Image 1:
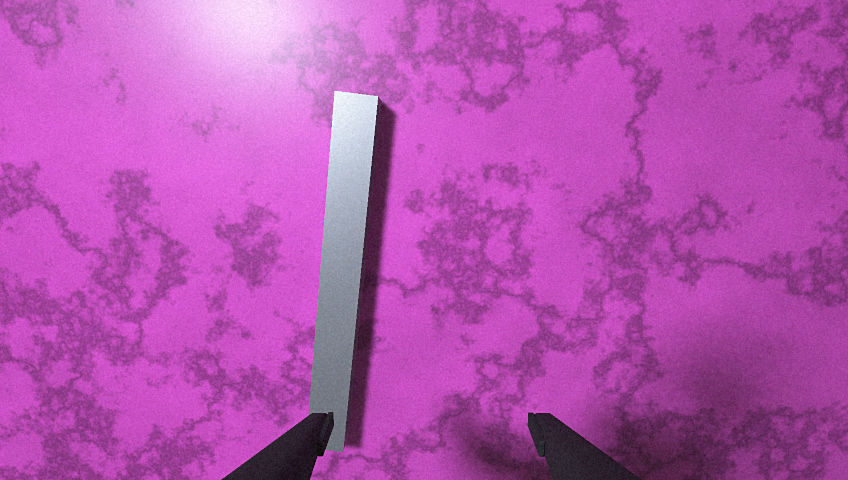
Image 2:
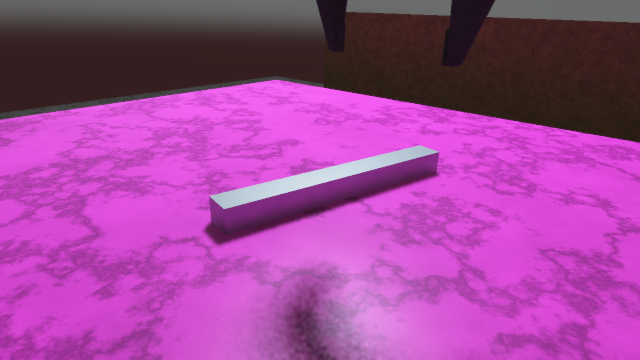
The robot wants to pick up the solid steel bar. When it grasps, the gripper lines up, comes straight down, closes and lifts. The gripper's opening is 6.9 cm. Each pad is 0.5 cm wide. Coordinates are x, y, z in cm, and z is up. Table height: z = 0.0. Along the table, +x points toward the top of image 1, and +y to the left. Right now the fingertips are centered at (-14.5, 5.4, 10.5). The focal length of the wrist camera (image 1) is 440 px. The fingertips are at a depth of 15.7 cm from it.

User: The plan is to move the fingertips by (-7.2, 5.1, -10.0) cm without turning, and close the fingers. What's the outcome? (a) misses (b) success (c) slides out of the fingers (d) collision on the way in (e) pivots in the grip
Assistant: e

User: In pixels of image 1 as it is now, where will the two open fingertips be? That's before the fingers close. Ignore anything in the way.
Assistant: (290, 430) and (403, 430)

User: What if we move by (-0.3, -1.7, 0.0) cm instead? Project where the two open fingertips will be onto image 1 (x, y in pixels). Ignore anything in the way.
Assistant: (381, 425) and (575, 425)

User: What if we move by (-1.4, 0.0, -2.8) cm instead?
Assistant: (349, 409) and (511, 409)

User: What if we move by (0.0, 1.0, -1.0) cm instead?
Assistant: (314, 403) and (496, 403)

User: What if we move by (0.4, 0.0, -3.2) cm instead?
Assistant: (349, 367) and (511, 367)

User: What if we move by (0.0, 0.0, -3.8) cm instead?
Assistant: (352, 369) and (508, 369)

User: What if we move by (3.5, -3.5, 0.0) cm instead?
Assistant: (431, 324) and (634, 324)

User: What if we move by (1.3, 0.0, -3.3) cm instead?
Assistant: (349, 346) and (511, 345)

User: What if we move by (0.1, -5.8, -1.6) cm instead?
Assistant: (490, 394) and (668, 394)
